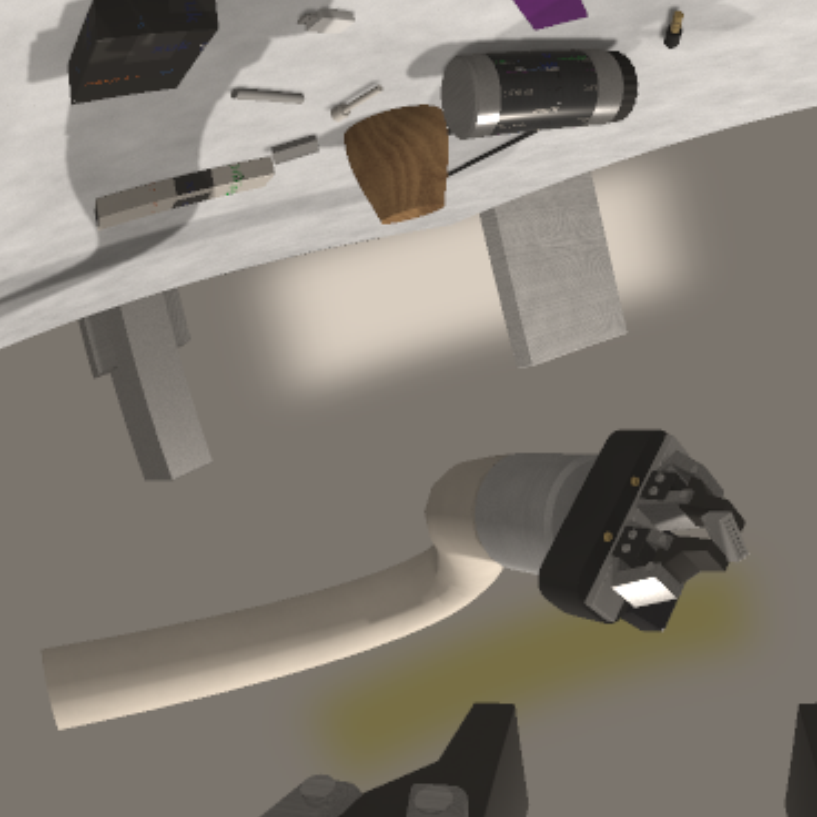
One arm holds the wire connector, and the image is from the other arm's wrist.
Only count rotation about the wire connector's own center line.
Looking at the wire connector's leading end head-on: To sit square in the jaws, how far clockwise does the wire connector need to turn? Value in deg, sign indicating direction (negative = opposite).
-29
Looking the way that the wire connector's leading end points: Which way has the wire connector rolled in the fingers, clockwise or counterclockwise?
counterclockwise
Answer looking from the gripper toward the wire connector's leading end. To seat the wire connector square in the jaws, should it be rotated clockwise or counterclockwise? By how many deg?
29° clockwise
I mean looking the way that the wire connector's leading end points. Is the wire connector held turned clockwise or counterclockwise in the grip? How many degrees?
29° counterclockwise
